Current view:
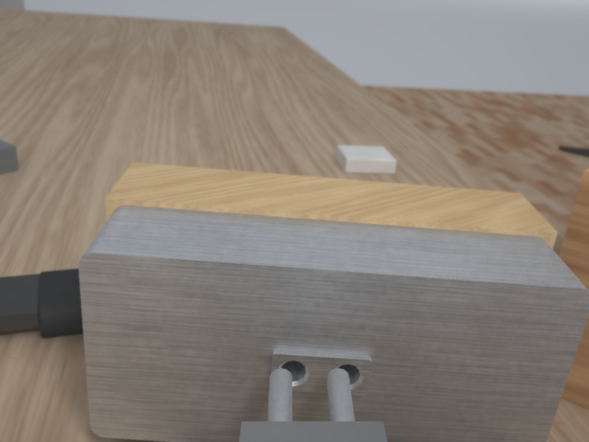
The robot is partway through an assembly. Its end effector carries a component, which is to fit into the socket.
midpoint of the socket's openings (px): [320, 375]
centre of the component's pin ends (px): [309, 377]
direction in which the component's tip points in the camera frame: [0.00, -0.41, 0.91]
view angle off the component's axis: 39°
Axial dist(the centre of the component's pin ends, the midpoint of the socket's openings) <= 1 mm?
no
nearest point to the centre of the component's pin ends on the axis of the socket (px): [321, 388]
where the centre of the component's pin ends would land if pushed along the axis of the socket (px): [309, 364]
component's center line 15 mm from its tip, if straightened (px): [311, 429]
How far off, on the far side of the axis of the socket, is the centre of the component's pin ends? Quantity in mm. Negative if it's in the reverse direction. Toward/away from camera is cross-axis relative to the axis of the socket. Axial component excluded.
-3
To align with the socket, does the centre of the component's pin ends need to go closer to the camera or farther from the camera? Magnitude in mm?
farther, 3 mm
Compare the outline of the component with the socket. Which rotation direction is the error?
Counterclockwise
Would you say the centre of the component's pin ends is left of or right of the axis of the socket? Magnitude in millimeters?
left, 2 mm
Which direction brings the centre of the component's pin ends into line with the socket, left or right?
right
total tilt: 0°
